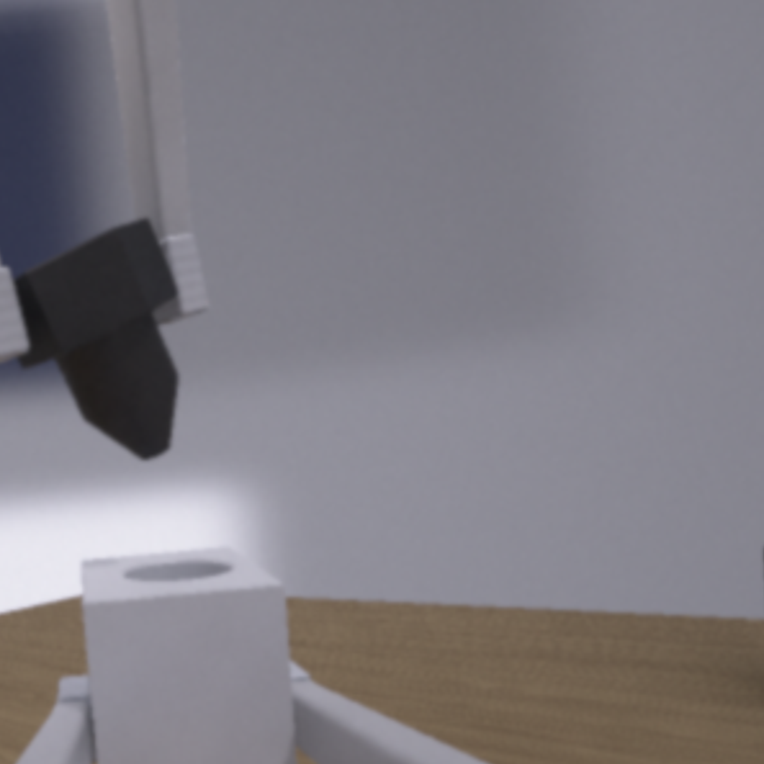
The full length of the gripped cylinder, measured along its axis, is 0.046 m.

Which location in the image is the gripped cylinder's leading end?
(156, 453)
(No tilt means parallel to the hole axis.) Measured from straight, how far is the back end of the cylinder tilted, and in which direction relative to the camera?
12°, toward the camera
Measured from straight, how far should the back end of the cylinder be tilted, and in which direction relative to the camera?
12°, away from the camera
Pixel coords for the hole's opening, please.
(177, 569)
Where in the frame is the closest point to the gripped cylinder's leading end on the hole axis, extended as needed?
(167, 452)
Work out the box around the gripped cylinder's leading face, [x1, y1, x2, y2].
[141, 446, 170, 460]
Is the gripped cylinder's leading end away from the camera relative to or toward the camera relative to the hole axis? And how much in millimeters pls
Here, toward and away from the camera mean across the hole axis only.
Unclear from this view: probably between 13 mm toward and 0 mm. I'd look again from closer, or from another side.
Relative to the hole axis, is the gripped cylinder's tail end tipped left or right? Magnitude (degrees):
left, 19 degrees
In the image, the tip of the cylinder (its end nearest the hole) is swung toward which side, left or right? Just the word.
right
